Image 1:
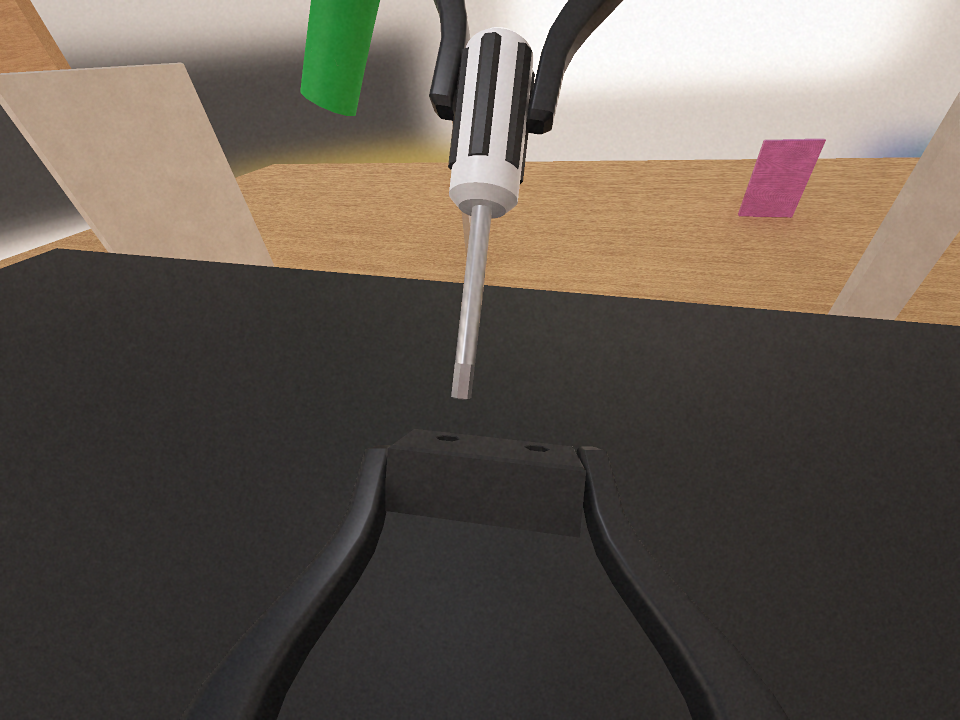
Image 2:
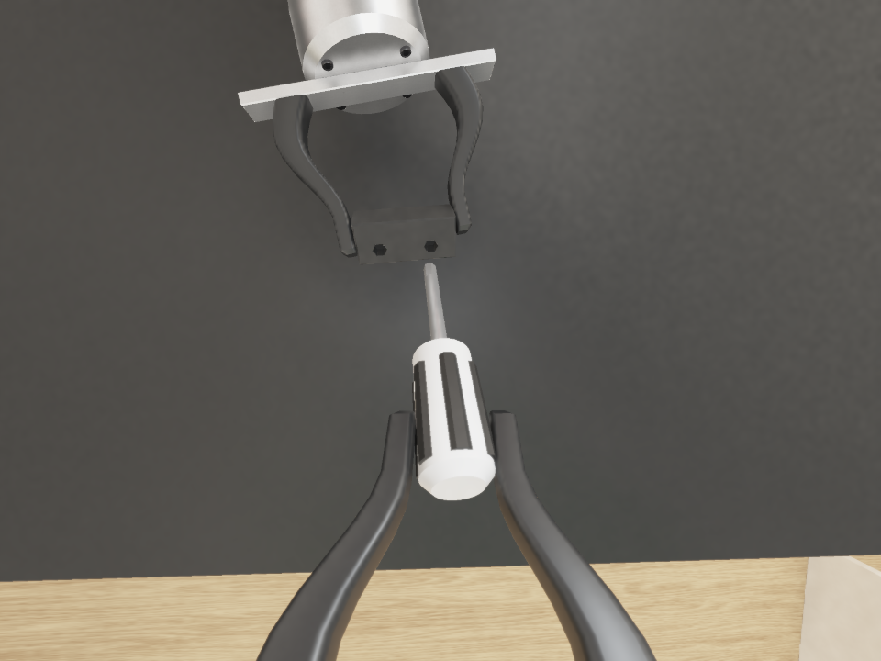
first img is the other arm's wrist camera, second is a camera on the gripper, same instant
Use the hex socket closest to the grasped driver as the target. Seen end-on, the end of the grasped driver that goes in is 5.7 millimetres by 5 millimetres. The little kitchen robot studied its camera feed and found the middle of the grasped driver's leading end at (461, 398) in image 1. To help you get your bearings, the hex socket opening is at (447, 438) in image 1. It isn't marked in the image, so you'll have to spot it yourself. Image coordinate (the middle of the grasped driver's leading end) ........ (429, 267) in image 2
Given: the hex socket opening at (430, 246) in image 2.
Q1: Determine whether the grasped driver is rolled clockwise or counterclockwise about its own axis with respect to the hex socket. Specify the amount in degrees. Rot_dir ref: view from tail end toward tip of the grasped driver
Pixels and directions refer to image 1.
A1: counterclockwise, 14.8°
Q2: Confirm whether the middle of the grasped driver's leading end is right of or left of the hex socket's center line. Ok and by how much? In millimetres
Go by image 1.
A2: right, 3 mm
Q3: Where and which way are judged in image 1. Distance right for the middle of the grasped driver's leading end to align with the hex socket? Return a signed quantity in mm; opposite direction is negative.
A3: -3
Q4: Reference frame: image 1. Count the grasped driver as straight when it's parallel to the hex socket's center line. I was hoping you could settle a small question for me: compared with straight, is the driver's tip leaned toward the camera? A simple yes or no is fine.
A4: Yes
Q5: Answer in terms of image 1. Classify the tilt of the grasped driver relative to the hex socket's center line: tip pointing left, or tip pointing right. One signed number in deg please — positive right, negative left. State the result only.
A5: -1.6
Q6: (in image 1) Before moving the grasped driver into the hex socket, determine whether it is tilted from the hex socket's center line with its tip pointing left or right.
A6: left
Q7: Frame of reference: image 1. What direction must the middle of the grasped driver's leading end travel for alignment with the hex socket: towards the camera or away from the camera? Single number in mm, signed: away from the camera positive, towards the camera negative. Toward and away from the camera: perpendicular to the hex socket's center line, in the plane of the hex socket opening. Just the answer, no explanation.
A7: -5
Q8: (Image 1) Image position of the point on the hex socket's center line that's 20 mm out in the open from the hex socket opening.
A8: (454, 364)
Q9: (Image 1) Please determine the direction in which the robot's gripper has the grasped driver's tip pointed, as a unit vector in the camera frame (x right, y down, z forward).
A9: [-0.11, 0.99, 0.00]
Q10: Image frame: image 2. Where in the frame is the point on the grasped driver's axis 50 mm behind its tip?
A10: (439, 344)
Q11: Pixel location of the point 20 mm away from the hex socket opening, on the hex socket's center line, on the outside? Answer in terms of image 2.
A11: (435, 267)
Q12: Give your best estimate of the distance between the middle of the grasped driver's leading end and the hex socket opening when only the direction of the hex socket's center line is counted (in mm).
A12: 10 mm
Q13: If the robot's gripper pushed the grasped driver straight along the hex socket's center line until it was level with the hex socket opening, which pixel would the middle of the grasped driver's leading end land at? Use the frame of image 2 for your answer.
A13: (427, 256)
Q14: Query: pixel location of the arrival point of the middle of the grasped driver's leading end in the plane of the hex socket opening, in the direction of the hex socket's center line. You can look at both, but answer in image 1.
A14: (458, 434)
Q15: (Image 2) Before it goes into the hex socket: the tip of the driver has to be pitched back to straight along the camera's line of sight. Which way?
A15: Away from the lens
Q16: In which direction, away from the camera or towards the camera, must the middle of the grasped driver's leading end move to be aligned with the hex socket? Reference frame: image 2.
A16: towards
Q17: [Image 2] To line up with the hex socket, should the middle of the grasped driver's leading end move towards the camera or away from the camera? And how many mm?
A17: towards, 5 mm
